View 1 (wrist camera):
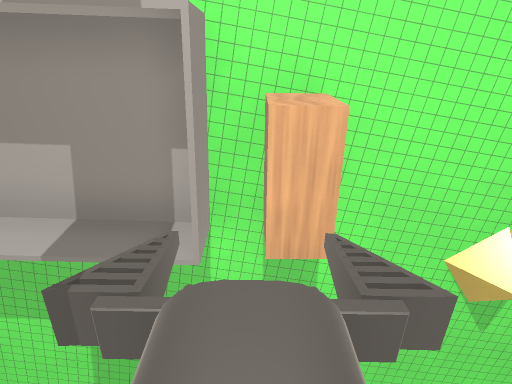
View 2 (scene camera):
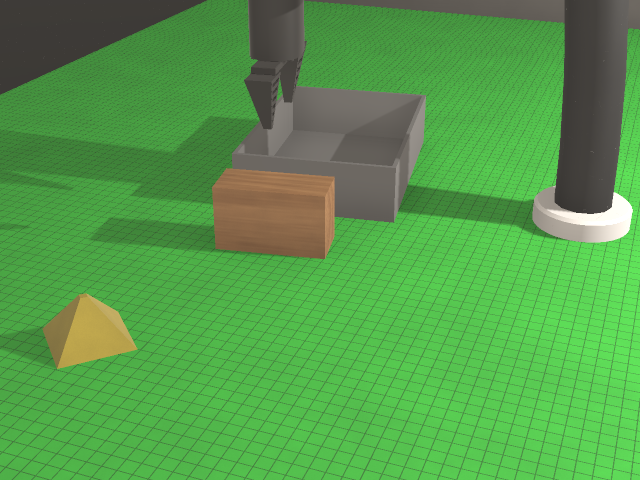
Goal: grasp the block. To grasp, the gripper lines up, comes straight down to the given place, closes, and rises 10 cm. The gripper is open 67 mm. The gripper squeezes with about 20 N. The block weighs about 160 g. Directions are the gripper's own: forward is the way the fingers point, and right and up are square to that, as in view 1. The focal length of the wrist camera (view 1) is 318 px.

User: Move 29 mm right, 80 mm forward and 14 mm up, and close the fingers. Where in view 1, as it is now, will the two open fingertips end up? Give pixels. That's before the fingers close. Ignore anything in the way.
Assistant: (247, 157) and (346, 159)

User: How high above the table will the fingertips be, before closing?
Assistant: 32 mm

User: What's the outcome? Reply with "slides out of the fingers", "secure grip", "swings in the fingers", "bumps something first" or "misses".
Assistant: secure grip

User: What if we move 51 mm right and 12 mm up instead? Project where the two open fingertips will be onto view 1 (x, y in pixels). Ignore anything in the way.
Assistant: (290, 216) and (440, 219)

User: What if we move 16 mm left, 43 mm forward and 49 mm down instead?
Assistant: (174, 267) and (278, 269)
